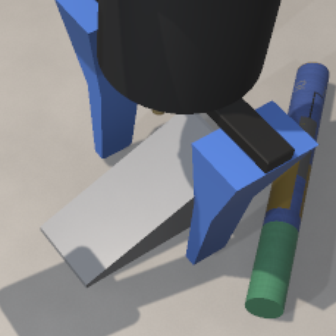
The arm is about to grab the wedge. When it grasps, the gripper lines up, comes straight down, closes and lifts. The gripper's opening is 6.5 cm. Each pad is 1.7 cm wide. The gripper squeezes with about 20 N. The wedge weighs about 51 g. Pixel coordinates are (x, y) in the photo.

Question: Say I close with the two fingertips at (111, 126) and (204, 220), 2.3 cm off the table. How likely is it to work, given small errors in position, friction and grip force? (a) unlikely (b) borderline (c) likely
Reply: b
